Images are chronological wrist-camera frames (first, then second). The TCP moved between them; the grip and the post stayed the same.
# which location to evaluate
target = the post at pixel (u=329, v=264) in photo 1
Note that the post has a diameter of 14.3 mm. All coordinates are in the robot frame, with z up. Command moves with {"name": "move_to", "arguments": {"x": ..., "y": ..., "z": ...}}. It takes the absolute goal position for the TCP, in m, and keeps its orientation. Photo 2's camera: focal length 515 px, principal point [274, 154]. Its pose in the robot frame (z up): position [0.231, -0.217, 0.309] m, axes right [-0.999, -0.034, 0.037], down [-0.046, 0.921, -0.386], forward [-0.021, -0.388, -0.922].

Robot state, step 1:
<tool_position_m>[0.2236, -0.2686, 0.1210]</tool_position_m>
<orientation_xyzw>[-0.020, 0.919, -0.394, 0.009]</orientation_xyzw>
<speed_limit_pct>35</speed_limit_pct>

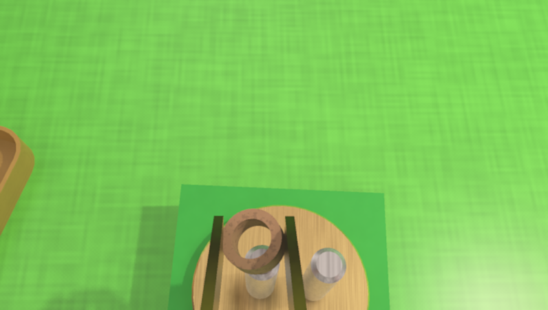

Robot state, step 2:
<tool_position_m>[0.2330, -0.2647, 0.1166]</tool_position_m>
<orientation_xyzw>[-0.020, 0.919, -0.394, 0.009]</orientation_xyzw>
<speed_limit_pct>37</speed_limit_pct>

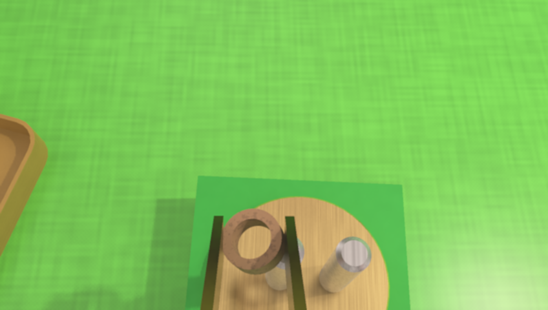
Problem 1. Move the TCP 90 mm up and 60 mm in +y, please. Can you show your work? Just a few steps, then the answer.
Now at [0.2330, -0.2647, 0.1166]
Move by [0.0000, 0.0600, 0.0900]
x: 0.2330 + 0.0000 = 0.2330
y: -0.2647 + 0.0600 = -0.2047
z: 0.1166 + 0.0900 = 0.2066
So: {"name": "move_to", "arguments": {"x": 0.2330, "y": -0.2047, "z": 0.2066}}
